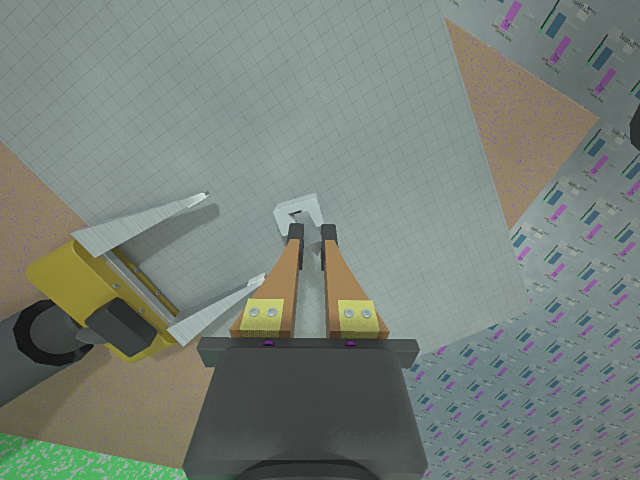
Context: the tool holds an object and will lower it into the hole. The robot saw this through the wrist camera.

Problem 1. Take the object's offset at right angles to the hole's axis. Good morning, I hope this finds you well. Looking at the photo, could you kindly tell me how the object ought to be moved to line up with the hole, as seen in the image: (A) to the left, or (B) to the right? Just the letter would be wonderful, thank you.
A
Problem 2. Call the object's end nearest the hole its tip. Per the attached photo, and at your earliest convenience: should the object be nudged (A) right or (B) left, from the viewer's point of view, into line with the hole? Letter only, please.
B
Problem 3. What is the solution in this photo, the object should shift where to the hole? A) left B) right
A
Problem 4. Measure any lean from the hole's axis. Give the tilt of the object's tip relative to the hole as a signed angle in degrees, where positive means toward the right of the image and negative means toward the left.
-12°
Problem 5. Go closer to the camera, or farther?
Farther.
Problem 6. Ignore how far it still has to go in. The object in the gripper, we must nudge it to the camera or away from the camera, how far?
Away from the camera, 3 mm.
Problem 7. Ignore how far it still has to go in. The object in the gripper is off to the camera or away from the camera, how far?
To the camera, 3 mm.
